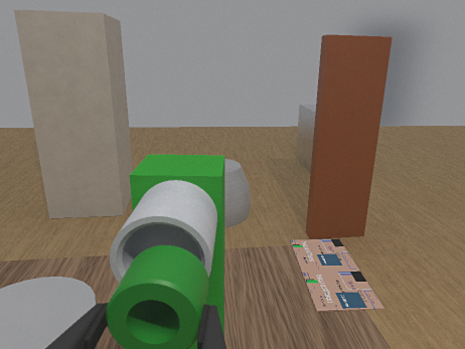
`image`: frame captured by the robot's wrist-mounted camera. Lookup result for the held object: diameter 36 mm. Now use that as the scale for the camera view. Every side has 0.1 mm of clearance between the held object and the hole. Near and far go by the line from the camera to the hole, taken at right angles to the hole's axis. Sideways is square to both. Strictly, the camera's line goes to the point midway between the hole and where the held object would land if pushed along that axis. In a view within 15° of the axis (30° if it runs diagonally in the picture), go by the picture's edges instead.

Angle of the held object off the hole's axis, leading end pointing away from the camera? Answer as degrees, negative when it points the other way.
1
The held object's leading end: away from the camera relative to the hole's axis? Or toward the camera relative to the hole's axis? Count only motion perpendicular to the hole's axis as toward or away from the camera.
away
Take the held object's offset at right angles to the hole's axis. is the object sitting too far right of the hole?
yes
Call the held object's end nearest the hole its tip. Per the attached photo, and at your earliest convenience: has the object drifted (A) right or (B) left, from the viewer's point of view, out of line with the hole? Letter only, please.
A
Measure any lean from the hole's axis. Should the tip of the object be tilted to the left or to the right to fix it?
The tip should be tilted to the left.
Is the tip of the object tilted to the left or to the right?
The tip is tilted to the right.
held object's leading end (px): (168, 281)
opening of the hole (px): (161, 262)
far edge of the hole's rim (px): (150, 293)
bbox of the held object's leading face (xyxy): [127, 245, 208, 315]
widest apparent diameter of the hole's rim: 80 px
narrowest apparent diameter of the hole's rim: 68 px
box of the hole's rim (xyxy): [120, 226, 200, 295]
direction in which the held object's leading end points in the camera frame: [0.00, -0.30, 0.95]
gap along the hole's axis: 7.3 mm
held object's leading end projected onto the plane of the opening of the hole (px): (171, 272)
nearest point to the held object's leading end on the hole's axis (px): (157, 271)
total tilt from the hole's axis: 2°
